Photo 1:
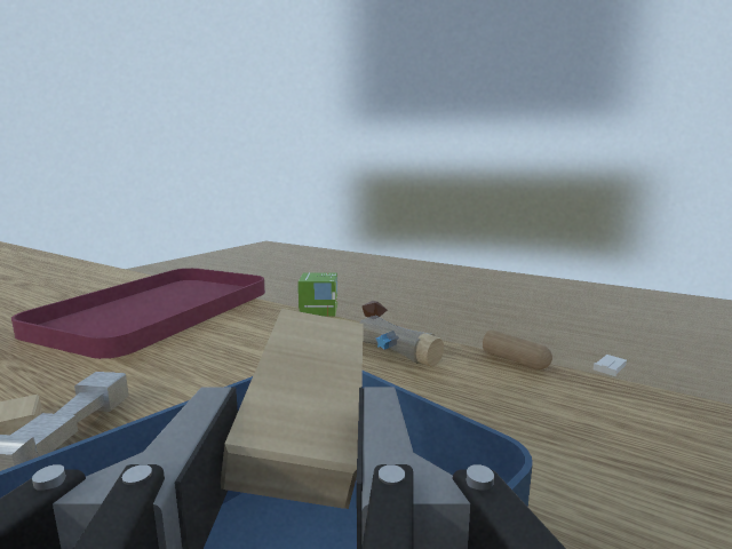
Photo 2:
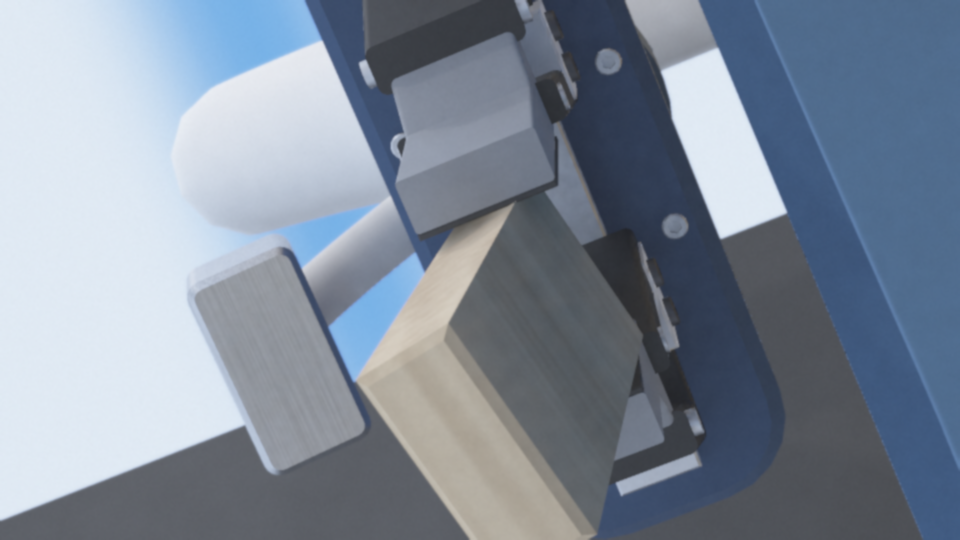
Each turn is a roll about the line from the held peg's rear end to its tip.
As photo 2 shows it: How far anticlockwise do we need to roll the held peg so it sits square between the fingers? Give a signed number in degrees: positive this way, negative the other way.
-11.7

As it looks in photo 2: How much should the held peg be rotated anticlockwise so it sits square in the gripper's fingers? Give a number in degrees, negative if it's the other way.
-11.7

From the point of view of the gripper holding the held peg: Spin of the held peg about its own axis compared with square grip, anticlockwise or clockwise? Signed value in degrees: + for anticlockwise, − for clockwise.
-11.7
